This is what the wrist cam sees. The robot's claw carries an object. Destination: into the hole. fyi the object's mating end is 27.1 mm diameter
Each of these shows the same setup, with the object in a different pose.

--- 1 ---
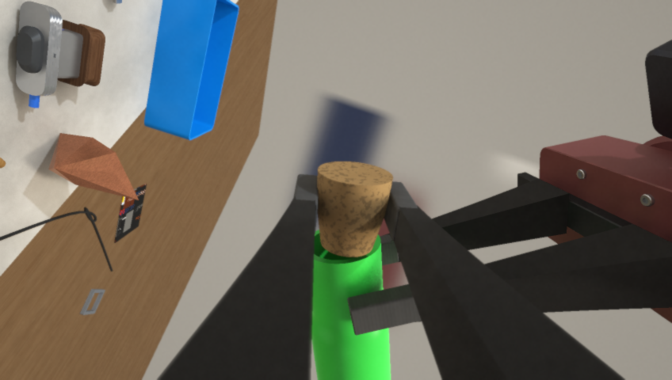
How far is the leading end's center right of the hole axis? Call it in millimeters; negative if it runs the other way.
2.0
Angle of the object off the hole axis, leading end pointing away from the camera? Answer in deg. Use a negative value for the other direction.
0
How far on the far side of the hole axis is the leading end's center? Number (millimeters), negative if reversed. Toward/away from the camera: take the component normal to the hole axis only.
-4.9
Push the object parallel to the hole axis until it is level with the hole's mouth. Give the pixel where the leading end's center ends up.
(347, 247)

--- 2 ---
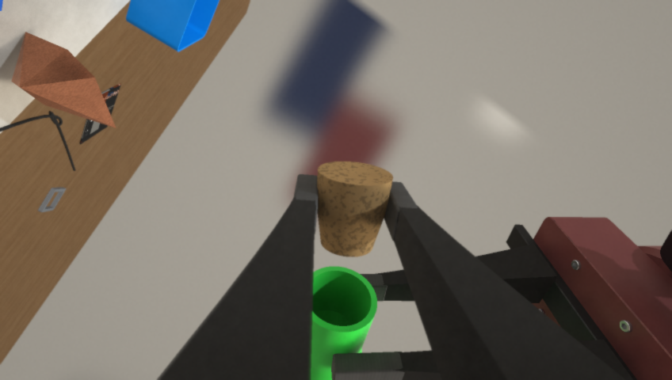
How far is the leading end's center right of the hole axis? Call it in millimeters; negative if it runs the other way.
-2.9
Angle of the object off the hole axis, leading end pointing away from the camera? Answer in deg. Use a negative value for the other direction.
-15
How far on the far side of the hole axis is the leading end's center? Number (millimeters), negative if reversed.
9.2
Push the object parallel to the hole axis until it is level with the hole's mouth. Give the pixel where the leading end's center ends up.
(337, 278)

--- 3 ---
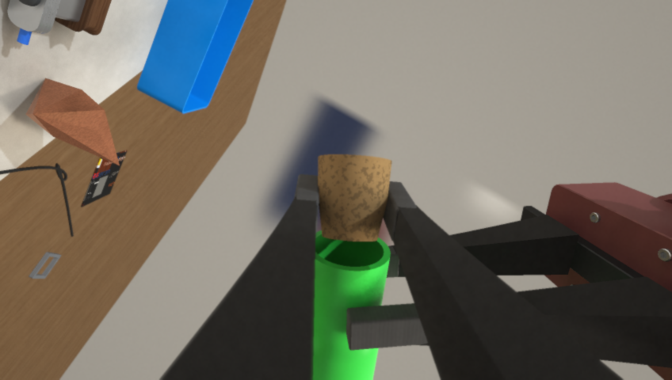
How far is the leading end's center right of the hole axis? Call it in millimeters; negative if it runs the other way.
0.0
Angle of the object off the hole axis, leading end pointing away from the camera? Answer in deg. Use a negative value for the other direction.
-21
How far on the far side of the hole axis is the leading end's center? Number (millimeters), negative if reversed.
0.0
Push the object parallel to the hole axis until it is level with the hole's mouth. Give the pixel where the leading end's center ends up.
(348, 246)

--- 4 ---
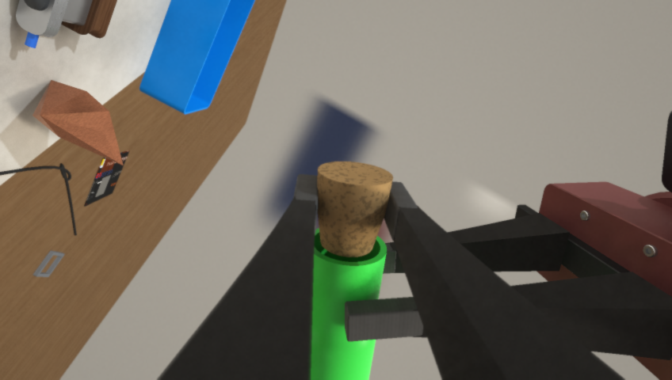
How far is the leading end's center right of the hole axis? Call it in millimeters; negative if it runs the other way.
0.0
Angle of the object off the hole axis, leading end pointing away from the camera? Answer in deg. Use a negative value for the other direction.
0
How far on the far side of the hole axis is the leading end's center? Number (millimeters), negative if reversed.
0.0
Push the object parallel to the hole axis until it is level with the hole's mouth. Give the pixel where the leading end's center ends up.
(346, 243)

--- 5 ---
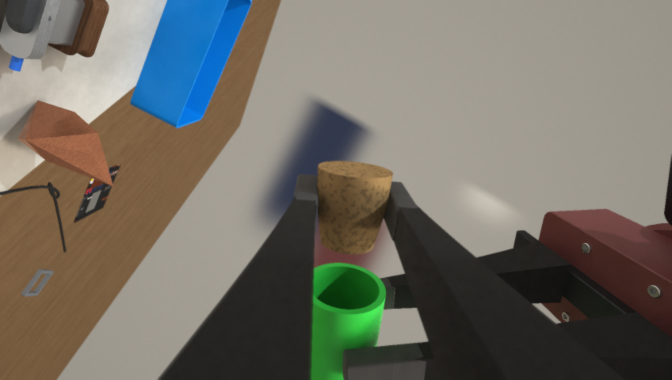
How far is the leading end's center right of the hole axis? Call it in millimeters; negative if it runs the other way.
-1.1
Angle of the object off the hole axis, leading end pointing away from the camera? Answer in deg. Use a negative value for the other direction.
-5
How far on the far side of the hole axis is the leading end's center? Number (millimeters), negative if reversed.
8.7
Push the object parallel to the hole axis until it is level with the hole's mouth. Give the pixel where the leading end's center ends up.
(343, 273)

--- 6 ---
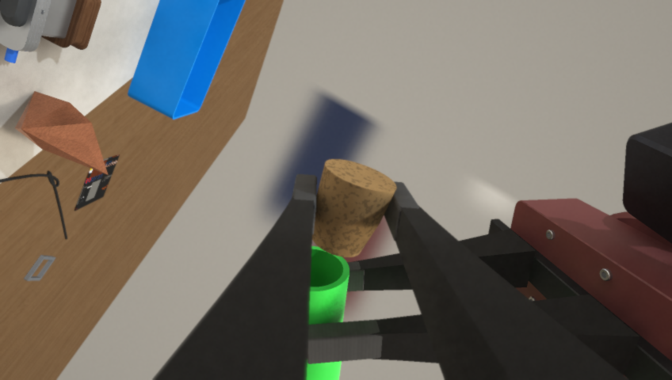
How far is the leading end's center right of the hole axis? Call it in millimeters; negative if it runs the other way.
9.7
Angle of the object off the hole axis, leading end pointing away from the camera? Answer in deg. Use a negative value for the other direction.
0
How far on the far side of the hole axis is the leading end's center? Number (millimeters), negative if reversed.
0.8
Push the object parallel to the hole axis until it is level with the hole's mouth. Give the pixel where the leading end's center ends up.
(333, 267)

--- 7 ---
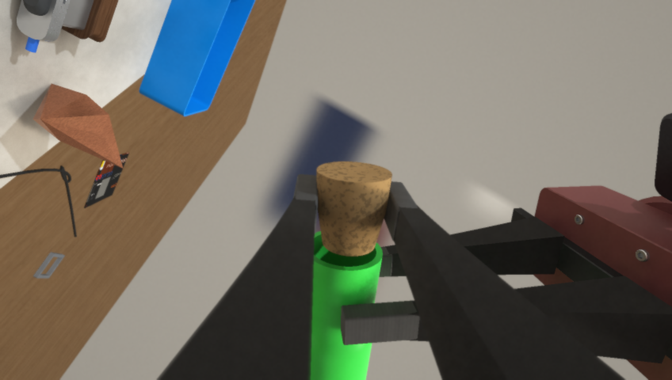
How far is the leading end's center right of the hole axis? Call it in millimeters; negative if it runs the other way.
2.0
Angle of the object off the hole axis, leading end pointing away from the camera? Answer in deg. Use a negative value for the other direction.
-1
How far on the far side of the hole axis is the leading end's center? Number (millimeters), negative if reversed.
-1.4
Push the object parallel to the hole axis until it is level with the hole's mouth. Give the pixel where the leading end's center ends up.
(347, 250)

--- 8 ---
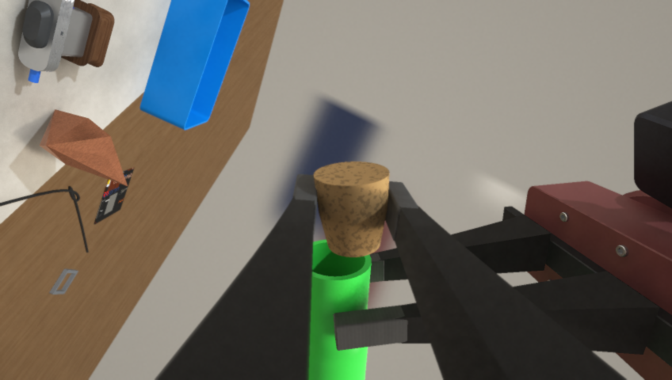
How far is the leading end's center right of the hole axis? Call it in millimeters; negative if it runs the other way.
8.3
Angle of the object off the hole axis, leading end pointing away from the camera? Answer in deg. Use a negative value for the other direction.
1
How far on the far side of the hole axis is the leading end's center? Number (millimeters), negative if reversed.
-5.6
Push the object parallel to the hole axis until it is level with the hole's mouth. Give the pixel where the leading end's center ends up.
(352, 266)
